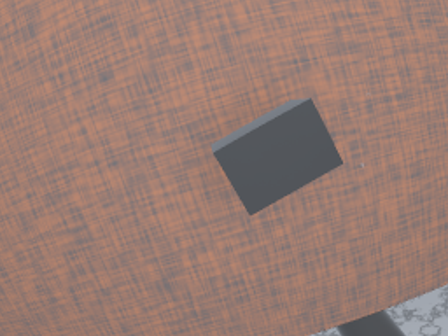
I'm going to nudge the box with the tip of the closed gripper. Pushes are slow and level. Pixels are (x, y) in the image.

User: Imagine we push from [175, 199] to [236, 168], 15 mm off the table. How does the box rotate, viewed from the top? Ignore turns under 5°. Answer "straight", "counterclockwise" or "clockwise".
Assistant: straight

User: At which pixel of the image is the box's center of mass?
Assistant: [272, 152]
